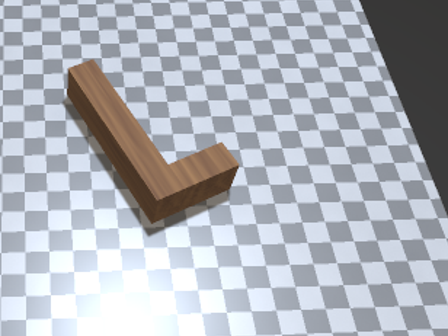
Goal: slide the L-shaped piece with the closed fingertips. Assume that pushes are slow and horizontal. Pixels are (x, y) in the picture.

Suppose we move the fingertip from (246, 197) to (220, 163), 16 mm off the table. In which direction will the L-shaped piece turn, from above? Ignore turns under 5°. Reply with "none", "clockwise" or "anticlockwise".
anticlockwise
